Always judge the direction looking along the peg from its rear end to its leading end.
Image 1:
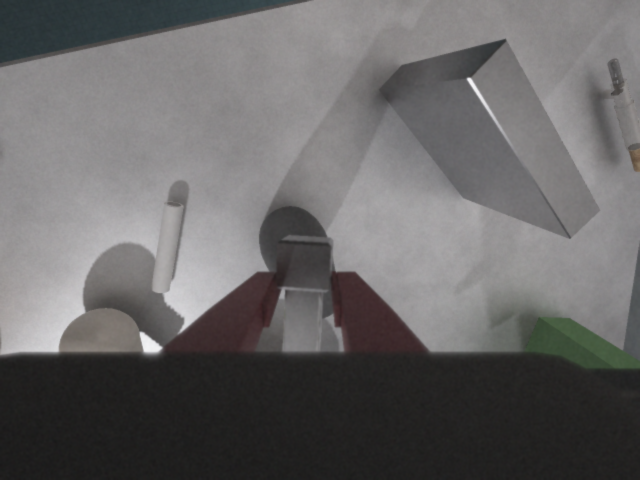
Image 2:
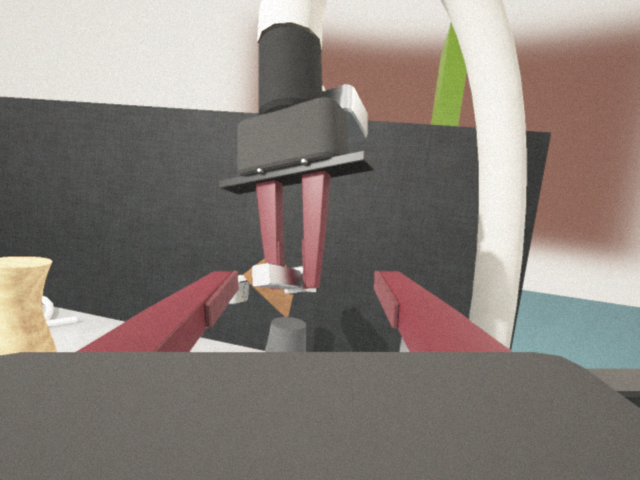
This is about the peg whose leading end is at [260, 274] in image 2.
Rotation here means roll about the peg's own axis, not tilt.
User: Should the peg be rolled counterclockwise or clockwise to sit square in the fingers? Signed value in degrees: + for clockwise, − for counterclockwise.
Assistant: -4
